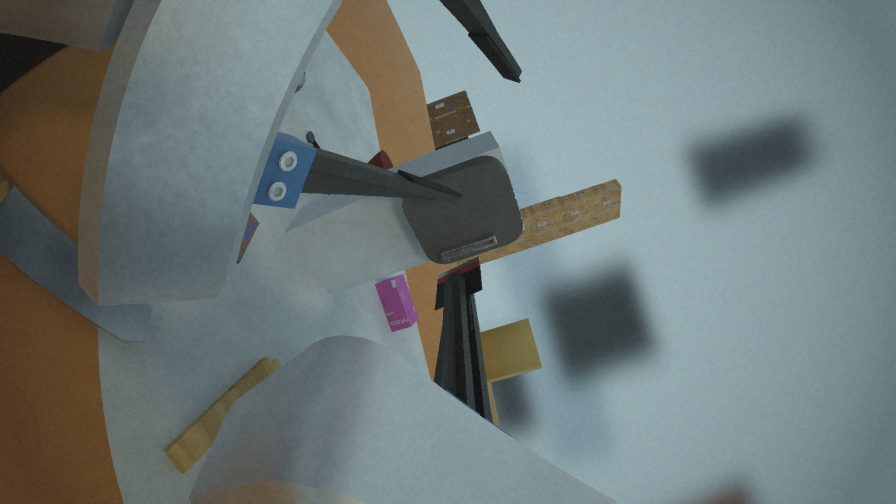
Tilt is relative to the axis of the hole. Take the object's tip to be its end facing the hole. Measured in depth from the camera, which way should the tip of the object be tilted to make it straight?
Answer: Toward the camera

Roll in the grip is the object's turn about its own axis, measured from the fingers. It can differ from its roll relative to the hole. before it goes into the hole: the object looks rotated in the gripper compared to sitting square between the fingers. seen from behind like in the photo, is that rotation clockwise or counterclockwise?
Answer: clockwise

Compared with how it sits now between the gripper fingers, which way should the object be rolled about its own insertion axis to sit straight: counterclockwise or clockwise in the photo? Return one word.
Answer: counterclockwise

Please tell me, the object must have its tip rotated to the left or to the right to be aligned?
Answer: To the left.

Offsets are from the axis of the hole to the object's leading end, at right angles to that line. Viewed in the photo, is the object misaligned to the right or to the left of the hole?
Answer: Left

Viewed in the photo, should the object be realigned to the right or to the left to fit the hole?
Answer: Right

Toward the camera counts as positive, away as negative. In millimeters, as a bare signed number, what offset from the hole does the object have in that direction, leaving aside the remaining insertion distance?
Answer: -10.9

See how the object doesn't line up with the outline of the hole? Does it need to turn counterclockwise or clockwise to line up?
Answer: clockwise

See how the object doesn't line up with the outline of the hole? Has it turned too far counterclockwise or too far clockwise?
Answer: counterclockwise

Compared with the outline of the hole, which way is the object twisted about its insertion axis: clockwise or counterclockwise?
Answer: It's twisted counterclockwise.
